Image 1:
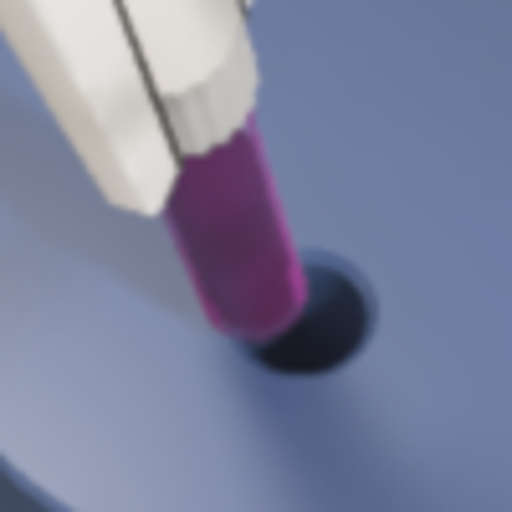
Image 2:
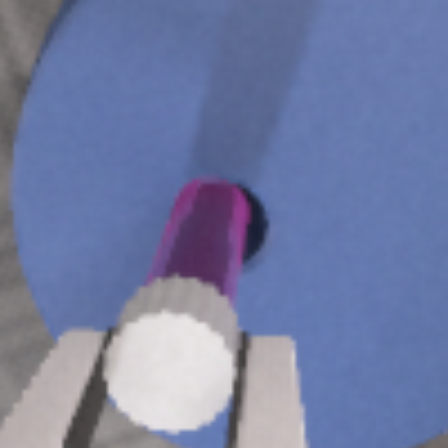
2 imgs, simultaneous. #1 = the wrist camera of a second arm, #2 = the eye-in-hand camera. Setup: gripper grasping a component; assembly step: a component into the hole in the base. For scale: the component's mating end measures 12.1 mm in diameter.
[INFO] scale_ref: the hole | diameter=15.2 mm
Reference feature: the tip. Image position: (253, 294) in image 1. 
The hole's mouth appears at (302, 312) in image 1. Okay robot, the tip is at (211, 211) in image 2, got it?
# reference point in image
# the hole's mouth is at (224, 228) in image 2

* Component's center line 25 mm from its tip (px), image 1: (220, 202)
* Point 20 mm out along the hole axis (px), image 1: (291, 218)
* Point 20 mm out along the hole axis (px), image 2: (236, 269)
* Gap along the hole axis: 5.3 mm
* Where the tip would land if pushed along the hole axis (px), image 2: (208, 201)
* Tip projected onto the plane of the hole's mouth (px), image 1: (257, 318)
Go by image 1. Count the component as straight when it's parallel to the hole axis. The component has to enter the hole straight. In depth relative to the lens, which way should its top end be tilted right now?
Away from the lens
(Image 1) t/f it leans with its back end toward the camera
true
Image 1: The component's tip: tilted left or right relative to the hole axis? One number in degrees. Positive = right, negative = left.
4.5
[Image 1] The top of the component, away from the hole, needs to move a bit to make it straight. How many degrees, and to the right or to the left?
4.5° to the right
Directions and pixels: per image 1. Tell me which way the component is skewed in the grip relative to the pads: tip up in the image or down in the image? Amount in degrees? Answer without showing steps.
0.0 degrees
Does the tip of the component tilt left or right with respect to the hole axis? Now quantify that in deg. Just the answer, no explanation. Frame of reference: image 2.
8.7 degrees right
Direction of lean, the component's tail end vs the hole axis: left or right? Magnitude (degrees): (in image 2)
8.7 degrees left
